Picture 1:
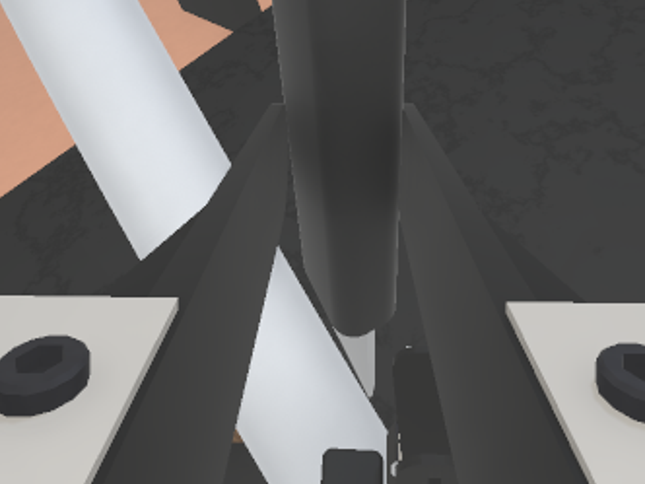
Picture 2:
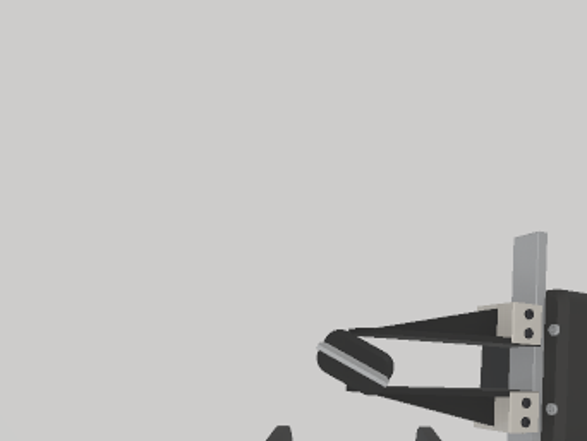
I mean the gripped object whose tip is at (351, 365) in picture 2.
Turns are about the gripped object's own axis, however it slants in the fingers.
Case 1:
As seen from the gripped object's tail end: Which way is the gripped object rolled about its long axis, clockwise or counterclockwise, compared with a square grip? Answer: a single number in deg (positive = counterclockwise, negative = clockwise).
27

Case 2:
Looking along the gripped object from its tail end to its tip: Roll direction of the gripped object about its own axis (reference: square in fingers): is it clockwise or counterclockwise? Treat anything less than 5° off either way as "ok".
counterclockwise
